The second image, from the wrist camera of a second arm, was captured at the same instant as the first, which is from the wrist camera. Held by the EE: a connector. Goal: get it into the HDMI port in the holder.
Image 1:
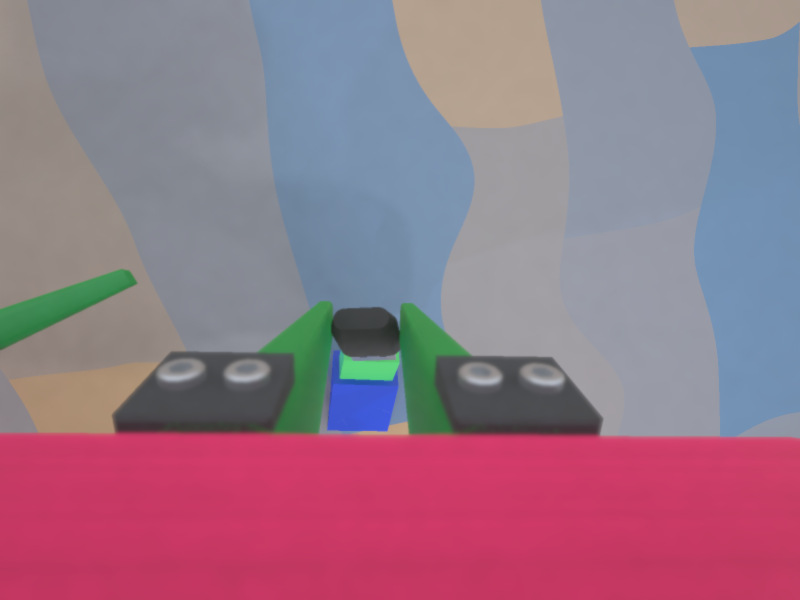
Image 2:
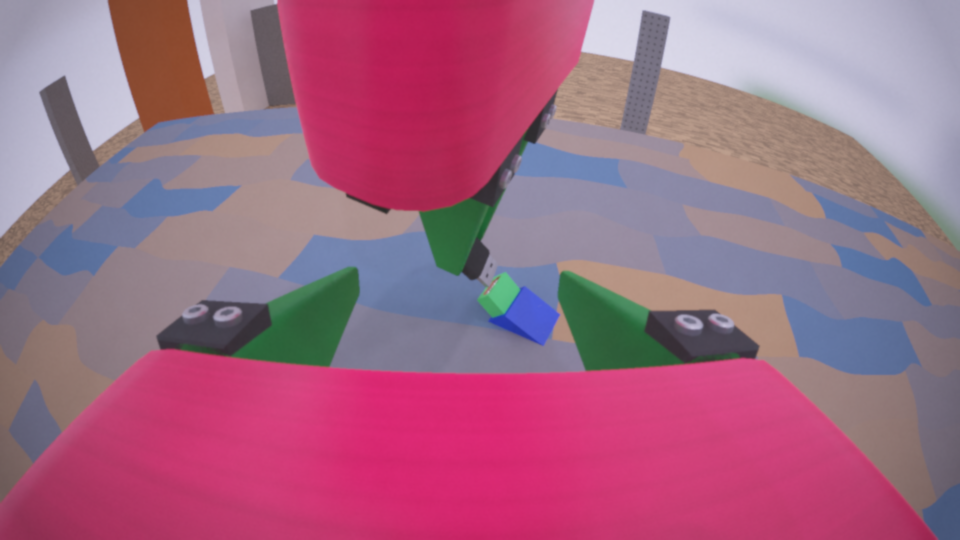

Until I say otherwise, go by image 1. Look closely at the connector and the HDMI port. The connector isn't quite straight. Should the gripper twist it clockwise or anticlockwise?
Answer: anticlockwise

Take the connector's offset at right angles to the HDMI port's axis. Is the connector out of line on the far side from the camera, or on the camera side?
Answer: On the camera side, 4.5 mm.

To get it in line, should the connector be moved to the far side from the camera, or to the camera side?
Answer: To the far side from the camera, 4.5 mm.

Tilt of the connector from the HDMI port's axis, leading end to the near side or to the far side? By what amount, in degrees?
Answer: Far side, 18 degrees

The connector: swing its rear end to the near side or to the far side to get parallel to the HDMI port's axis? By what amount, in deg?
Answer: Far side, 18 degrees
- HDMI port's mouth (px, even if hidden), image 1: x=371, y=349
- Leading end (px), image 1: x=374, y=353
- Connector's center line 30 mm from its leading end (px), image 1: x=361, y=319
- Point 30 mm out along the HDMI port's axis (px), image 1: x=388, y=294
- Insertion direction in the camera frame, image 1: [-0.20, 0.59, 0.78]
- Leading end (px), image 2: x=490, y=275
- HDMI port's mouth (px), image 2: x=491, y=285
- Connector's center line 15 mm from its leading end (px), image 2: x=472, y=257
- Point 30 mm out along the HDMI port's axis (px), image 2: x=453, y=241
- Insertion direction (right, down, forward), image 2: [0.63, 0.74, 0.22]
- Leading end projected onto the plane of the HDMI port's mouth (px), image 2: x=497, y=283
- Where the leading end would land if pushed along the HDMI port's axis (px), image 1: x=372, y=361

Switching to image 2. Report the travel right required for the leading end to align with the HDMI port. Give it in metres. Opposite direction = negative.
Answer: -0.0031

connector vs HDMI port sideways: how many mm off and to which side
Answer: 3.1 mm, right
